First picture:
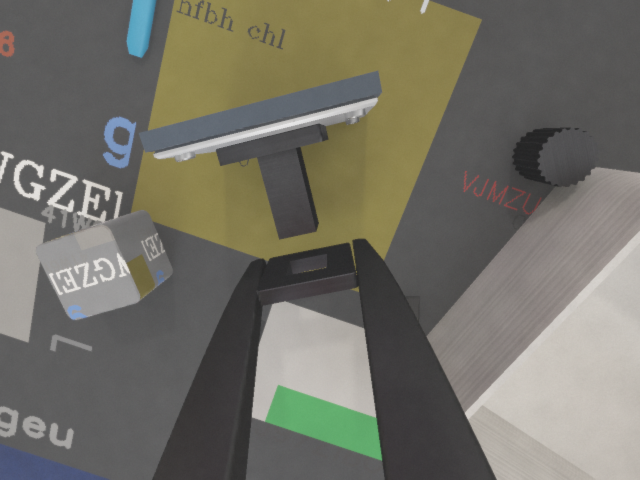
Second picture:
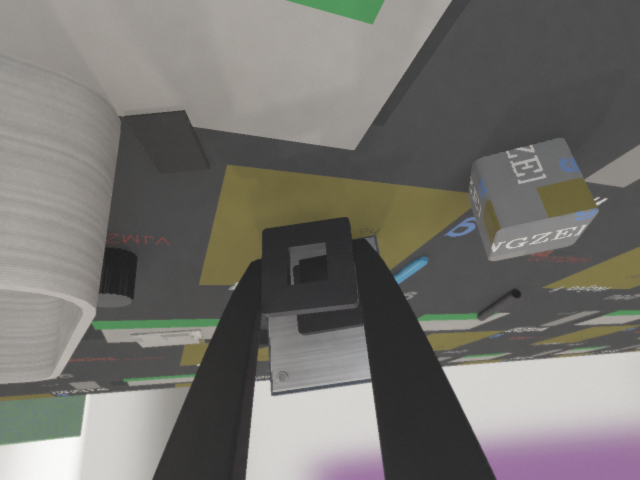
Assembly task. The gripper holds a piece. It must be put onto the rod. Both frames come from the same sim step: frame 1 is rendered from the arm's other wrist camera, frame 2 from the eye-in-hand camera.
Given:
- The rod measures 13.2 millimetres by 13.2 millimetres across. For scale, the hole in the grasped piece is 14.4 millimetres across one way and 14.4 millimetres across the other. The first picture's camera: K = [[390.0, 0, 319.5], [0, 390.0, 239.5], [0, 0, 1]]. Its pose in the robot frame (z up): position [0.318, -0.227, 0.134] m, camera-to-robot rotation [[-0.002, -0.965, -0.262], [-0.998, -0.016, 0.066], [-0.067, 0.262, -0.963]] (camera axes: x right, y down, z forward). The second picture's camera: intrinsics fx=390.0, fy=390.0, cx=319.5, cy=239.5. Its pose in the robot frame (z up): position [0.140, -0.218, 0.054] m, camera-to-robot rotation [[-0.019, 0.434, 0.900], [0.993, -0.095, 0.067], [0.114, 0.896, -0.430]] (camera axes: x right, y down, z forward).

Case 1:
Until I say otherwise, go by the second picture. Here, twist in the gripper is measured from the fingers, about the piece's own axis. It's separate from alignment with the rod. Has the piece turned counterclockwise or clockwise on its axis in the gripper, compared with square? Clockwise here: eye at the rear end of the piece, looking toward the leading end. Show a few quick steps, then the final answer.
Across its leading end, its midline runs from (266, 274) to (354, 263)
Square in the fingers, that would run from (266, 277) to (354, 260)
So it's rolled about 3° clockwise
Answer: clockwise
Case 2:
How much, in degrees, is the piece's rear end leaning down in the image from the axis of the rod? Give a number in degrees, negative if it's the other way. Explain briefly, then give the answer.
Leading end at (309, 268)
10 mm back along its center line: (303, 257)
If it were straight, that would be at (303, 259)
The difference has a component of 1.1 px up in the image
At about 2.73 px/mm, that's 1.1 / 2.73 = 0.4 mm
Its rear end leans asin(0.4 / 10) = 2° that way, so its leading end points down in the image
Answer: -2
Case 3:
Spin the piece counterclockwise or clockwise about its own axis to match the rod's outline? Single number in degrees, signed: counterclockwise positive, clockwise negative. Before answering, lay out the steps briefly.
Across its leading end, its midline runs from (266, 274) to (354, 263)
Matched to the rod, that would run from (266, 276) to (354, 261)
So it's rolled about 3° clockwise
Answer: 3
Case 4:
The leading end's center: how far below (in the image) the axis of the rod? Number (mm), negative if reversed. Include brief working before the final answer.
Leading end at (309, 268), rod at (316, 272)
Gap along the axis ≈ 11.8 mm
Pushed straight on, it lands at (316, 279)
Its miss has a component of 7.0 px down in the image
Scale that way ≈ 2.42 px/mm
Offset = 7.0 / 2.42 = 2.9 mm
Answer: 2.9
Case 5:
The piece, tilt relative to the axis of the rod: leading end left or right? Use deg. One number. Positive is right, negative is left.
-1
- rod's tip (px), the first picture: (299, 231)
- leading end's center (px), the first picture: (307, 264)
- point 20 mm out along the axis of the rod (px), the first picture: (312, 282)
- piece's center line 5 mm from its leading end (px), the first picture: (310, 276)
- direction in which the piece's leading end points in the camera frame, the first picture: [-0.21, -0.94, -0.28]
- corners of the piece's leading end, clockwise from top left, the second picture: (266, 235), (350, 223), (359, 307), (265, 318)
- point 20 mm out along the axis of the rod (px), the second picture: (304, 253)
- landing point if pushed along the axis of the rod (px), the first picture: (299, 233)
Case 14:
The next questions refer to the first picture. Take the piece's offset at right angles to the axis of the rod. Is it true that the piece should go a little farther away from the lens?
Yes
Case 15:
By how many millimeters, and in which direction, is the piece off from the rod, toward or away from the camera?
2.9 mm toward the camera
